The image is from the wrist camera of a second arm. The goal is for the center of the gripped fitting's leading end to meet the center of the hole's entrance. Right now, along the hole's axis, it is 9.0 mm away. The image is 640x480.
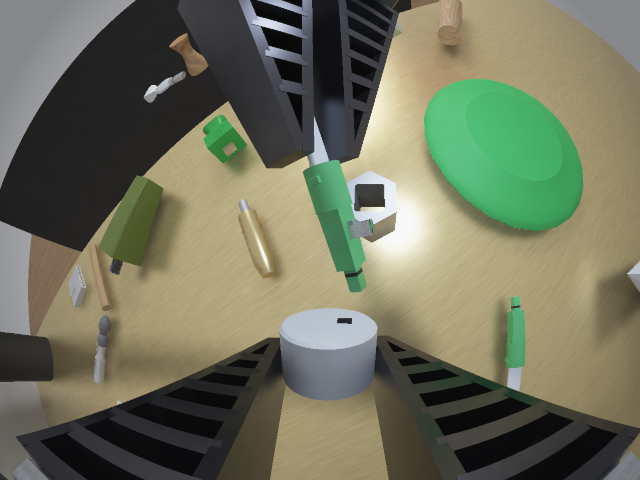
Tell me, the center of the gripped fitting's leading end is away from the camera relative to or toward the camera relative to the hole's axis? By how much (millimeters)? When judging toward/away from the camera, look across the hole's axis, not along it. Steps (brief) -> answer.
Leading end at [358, 289], hole at [344, 320]
Gap along the axis ≈ 9.0 mm
Pushed straight in, it lands at [358, 321]
Its miss has a component of 0.3 px toward the camera
Scale that way ≈ 1.39 px/mm
Offset = 0.3 / 1.39 = 0.2 mm
Final answer: Toward, 0.2 mm
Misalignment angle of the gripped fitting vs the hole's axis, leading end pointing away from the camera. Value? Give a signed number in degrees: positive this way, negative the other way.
+4
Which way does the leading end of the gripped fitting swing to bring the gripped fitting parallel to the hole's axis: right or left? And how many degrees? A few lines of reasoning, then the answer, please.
Leading end at [358, 289]
30 mm back along its center line: [324, 178]
If it were straight, that would be at [357, 174]
The difference has a component of 32.9 px left
At about 3.94 px/mm, that's 32.9 / 3.94 = 8.4 mm
Its back end leans asin(8.4 / 30) = 16° that way, so its leading end points right
Final answer: Left, 16°
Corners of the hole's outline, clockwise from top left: [338, 318], [351, 318], [351, 323], [337, 323]
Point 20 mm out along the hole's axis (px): [344, 248]
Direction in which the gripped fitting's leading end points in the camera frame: [0.30, 0.95, 0.11]
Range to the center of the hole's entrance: 7.1 cm
